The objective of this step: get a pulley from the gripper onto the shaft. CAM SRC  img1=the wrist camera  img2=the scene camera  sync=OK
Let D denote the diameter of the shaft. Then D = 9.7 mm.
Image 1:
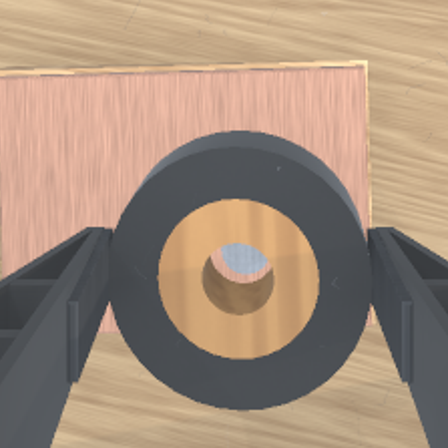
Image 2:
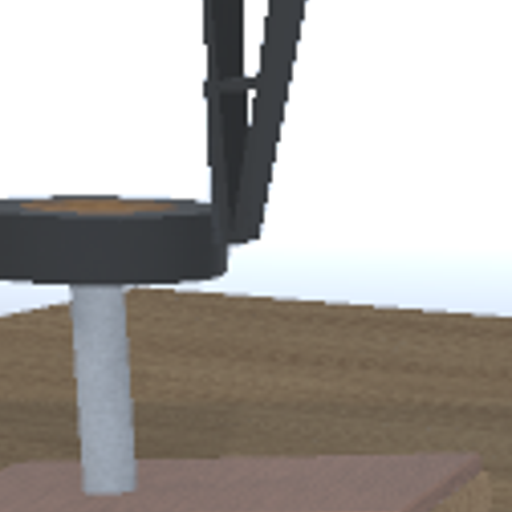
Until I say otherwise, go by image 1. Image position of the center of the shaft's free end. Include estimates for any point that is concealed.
[246, 249]
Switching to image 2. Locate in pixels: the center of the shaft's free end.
[96, 283]
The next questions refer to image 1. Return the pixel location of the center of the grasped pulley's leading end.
[242, 250]
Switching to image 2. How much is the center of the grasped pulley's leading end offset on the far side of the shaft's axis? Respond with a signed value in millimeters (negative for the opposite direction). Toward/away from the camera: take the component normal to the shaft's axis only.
-0.8
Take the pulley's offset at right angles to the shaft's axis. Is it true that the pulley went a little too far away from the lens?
No
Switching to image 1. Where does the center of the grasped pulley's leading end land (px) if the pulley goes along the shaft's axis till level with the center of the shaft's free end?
[242, 246]
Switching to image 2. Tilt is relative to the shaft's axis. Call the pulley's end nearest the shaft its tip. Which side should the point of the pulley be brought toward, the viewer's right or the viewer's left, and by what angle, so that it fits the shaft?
The viewer's right, 4°
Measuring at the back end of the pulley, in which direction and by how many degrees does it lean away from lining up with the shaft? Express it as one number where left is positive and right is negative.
-4°
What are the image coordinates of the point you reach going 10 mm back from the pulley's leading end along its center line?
[98, 217]
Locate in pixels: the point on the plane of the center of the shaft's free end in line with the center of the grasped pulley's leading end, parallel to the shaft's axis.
[98, 283]
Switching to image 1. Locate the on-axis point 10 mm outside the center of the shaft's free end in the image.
[246, 271]
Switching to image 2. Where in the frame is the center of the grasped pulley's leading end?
[98, 272]
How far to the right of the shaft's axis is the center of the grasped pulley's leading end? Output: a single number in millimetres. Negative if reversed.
+0.4
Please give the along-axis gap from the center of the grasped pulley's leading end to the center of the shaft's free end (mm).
1.9
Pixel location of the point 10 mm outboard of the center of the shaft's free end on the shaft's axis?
[92, 227]
